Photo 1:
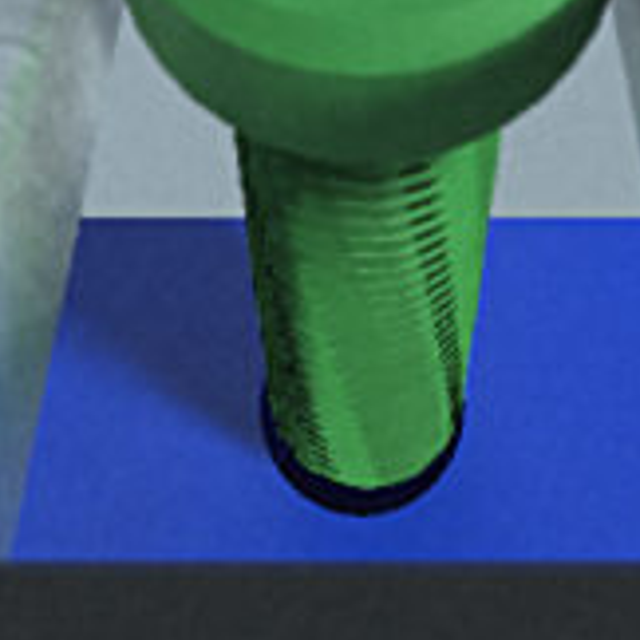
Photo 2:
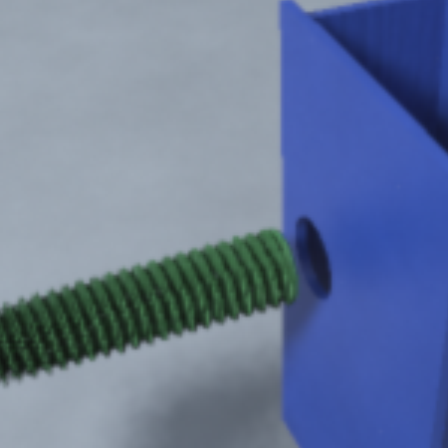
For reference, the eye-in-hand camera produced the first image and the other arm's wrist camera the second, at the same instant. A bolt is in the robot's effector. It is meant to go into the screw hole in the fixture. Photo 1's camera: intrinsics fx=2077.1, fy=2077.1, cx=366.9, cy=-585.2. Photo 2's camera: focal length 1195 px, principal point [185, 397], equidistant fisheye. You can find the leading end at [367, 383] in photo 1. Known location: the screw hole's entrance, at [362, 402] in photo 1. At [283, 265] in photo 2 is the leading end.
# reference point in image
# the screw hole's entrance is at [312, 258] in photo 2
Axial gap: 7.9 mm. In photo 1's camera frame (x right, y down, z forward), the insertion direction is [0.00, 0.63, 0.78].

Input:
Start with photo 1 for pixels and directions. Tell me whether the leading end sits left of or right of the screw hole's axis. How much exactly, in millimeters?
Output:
right, 0.5 mm
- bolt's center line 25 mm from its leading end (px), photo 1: [367, 310]
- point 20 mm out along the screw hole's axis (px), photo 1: [361, 347]
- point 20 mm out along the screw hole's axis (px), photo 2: [237, 279]
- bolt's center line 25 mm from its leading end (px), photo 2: [187, 292]
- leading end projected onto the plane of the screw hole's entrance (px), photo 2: [313, 257]
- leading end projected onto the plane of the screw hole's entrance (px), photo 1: [367, 404]
